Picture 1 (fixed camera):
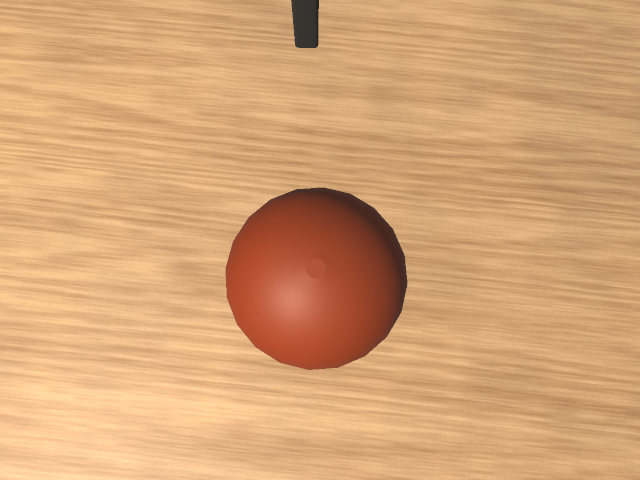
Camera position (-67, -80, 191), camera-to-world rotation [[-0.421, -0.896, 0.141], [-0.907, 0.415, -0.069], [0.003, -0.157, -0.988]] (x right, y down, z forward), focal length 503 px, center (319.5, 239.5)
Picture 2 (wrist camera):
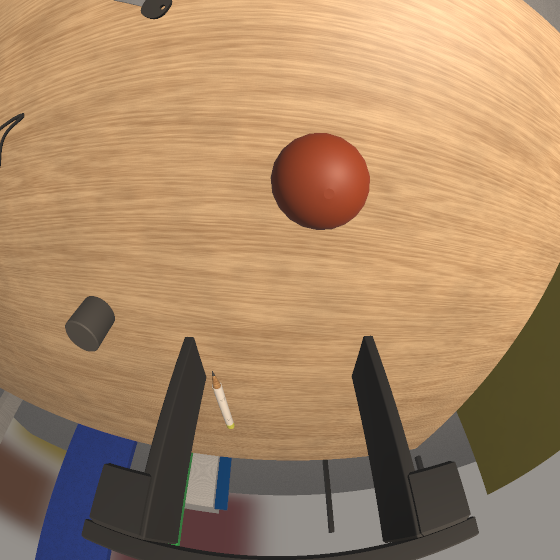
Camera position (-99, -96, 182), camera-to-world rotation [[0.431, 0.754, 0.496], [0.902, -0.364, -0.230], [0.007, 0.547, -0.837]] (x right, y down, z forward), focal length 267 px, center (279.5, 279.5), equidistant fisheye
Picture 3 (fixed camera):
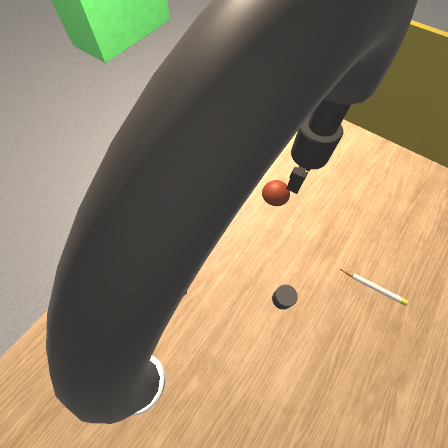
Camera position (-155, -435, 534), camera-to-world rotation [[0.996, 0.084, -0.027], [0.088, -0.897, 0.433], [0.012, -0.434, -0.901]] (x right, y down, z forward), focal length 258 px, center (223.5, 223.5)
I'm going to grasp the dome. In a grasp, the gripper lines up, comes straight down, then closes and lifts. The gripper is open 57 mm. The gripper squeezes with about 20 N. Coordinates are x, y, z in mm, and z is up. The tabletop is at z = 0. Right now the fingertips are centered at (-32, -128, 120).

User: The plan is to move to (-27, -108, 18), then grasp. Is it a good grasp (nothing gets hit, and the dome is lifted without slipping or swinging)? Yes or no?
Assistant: No
